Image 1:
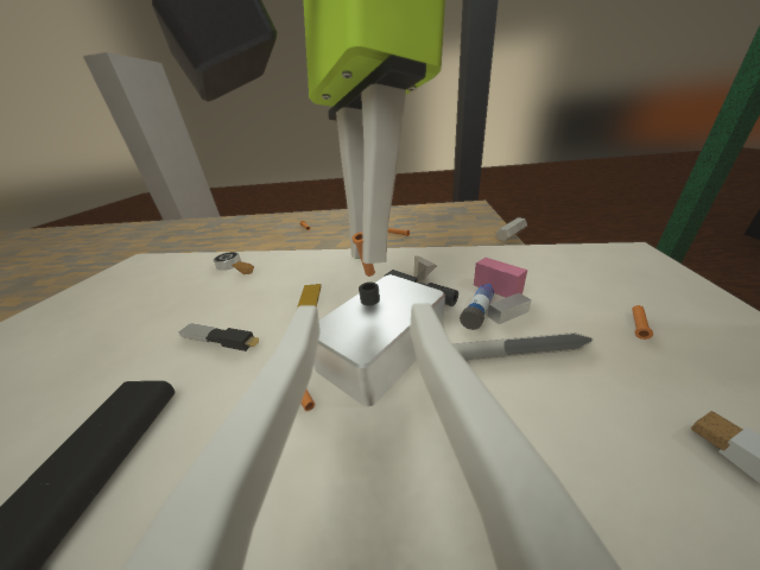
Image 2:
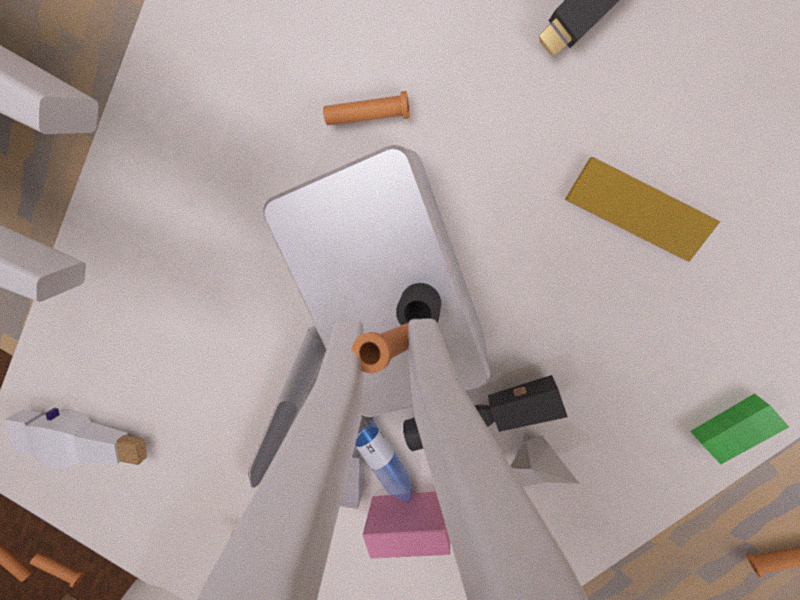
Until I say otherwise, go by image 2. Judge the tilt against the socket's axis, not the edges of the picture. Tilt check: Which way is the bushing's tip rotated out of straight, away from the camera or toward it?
The tip is rotated 11° away from the camera.
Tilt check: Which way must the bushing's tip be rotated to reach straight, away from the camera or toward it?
The tip must be rotated 11° toward the camera.
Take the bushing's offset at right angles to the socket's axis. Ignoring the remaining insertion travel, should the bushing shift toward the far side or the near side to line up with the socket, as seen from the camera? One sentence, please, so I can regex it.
It should shift toward the near side.
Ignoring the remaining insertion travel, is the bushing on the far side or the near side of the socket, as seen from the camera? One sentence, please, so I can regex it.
It is on the far side.
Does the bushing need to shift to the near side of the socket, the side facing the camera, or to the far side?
near
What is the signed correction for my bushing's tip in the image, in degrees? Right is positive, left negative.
-15°
